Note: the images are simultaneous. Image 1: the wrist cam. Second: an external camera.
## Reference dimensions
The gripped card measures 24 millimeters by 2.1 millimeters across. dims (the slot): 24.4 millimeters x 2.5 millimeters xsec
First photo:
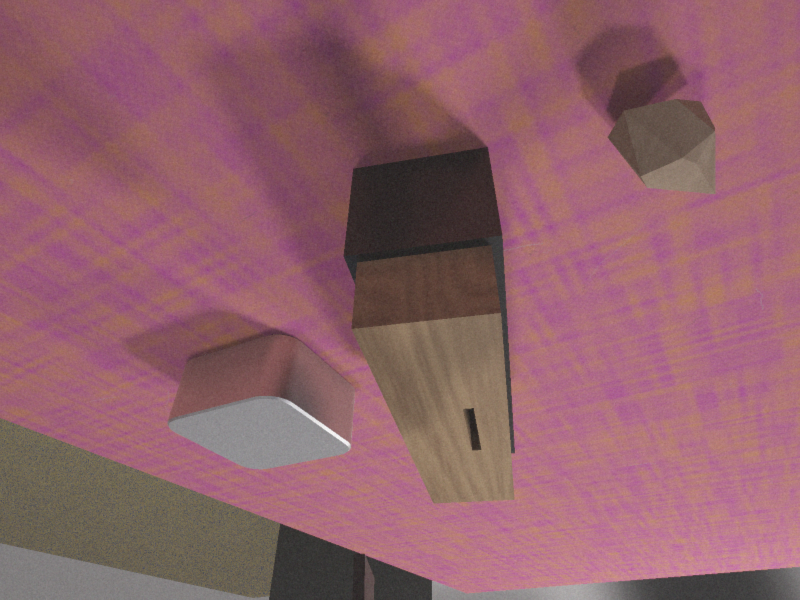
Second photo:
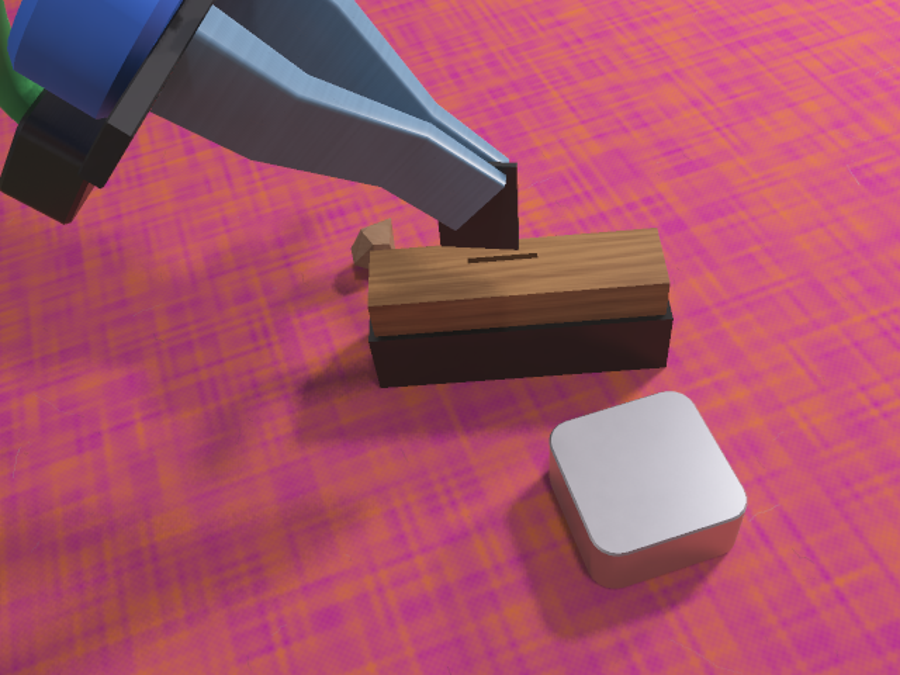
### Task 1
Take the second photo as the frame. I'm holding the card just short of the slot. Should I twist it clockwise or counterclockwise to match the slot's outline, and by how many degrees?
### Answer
Counterclockwise, 9 degrees.
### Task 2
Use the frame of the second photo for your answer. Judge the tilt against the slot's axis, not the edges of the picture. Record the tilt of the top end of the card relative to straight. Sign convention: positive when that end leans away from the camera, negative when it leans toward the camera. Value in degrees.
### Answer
2°
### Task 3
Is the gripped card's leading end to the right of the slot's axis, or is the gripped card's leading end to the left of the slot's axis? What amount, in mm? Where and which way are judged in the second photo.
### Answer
left, 7.0 mm
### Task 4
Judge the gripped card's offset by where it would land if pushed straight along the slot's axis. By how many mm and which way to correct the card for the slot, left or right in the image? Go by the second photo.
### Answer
7.0 mm right
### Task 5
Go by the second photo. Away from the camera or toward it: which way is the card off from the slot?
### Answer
toward
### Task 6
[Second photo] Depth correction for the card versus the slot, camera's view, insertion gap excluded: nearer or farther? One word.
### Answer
farther
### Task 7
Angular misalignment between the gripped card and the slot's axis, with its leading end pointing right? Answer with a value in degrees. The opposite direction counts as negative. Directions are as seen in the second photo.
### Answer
-1
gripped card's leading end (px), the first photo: [364, 566]
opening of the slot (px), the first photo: [472, 430]
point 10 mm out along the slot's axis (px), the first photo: [476, 471]
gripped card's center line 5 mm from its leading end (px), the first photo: [364, 594]
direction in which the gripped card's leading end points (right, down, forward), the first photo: [-0.02, -0.79, 0.61]
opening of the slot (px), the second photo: [502, 258]
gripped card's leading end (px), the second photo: [479, 246]
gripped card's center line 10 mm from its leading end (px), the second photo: [478, 221]
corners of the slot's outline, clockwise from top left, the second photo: [467, 258], [537, 252], [537, 257], [467, 263]
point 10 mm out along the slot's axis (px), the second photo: [501, 237]
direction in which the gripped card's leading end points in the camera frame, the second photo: [0.07, 0.65, 0.75]
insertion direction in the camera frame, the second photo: [0.09, 0.63, 0.77]
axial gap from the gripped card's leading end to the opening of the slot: 30.4 mm
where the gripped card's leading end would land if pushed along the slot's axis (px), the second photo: [485, 311]
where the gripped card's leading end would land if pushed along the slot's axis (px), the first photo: [371, 426]
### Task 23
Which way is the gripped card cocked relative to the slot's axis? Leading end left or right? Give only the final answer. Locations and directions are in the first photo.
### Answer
left
